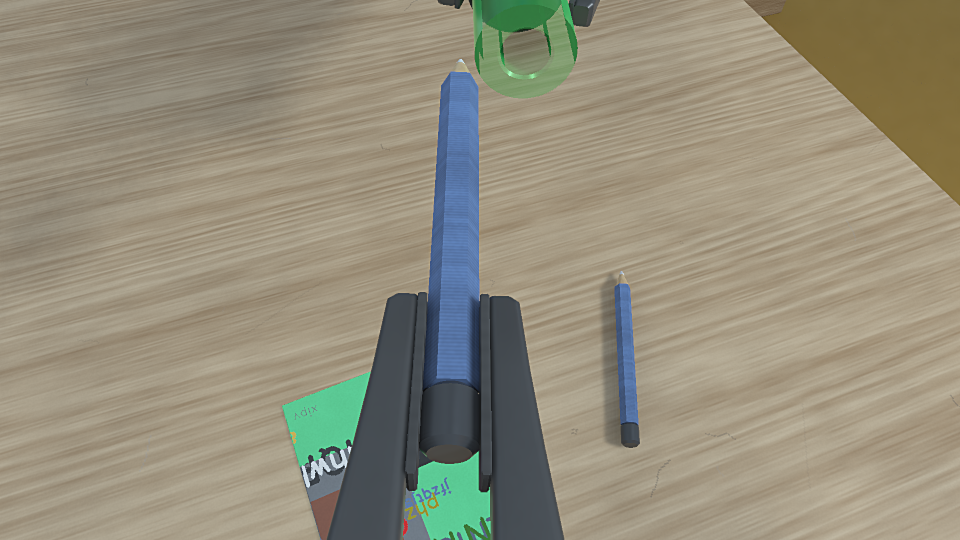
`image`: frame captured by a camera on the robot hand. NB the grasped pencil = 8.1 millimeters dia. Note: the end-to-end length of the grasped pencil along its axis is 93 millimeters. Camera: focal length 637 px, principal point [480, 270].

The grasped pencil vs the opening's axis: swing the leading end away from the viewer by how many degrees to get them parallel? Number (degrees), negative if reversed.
0.7
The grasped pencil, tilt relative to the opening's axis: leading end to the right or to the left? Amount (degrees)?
Right, 1.4°
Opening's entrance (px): [526, 54]
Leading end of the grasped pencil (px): [460, 60]
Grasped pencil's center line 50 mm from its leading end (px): [456, 219]
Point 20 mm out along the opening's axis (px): [533, 106]
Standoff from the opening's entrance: 0.2 mm
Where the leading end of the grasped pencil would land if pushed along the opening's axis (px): [460, 60]
